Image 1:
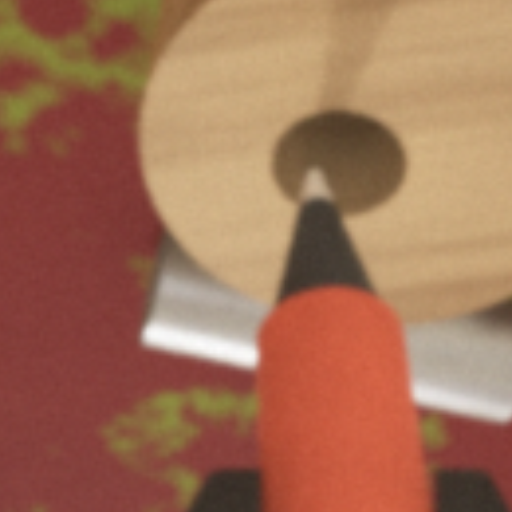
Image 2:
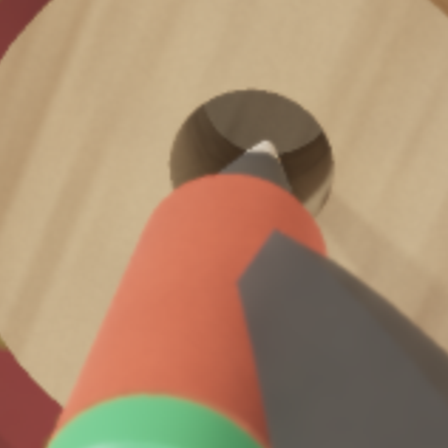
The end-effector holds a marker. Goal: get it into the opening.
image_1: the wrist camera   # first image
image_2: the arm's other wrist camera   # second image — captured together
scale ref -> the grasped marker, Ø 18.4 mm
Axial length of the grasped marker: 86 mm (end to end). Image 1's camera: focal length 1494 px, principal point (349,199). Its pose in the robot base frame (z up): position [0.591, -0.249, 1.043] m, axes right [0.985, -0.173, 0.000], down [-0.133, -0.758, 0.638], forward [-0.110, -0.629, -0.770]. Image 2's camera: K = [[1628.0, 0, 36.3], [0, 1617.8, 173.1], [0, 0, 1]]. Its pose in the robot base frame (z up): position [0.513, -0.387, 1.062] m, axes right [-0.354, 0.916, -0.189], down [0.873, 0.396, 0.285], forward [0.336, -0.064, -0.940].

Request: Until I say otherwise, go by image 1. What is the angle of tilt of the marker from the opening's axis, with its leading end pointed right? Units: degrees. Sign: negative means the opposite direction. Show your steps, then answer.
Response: Leading end at (313,174)
50 mm back along its center line: (340,446)
If it were straight, that would be at (305,448)
The difference has a component of 34.0 px right
At about 8.77 px/mm, that's 34.0 / 8.77 = 3.9 mm
Its back end leans asin(3.9 / 50) = 4° that way, so its leading end points left
Answer: -4

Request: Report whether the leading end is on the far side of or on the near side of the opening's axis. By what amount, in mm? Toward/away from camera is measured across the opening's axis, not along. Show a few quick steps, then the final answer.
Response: Image 1: leading end at (313,174), opening at (339,165)
Image 2: leading end at (265,148), opening at (250,168)
Let g be the gap along the axis, d the offset away from image 1's camera, and s the offset to the right in image 1
s ≈ -3.5 mm
In image 1 it looks 1.2 mm out along the axis: 0.62 g + 0.78 d + 0.01 s = 1.2
In image 2 it looks 1.2 mm across the axis (right is positive): -0.93 d - 0.38 s = 1.2
Solving: g = 1.8 mm, d = 0.1 mm
Answer: 0.1 mm to the far side

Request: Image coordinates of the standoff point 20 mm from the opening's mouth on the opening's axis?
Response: (338,260)

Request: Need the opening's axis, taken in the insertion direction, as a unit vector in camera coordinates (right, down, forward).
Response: [0.00, -0.64, 0.77]

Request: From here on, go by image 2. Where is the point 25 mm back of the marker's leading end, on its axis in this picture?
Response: (242,230)

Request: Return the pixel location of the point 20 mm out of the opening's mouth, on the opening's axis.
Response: (238,221)

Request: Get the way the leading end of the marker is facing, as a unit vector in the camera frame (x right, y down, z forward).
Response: [0.23, -0.35, 0.91]

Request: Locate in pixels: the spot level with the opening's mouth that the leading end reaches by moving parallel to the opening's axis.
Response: (266,144)

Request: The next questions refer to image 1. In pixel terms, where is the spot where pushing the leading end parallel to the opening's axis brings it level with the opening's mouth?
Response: (314,166)
